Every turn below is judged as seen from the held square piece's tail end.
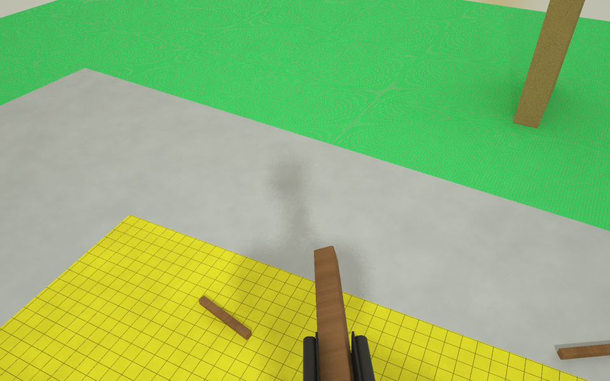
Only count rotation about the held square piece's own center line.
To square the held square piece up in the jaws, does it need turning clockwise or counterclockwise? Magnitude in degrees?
Clockwise, 15°
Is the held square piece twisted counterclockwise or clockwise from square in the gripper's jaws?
Counterclockwise
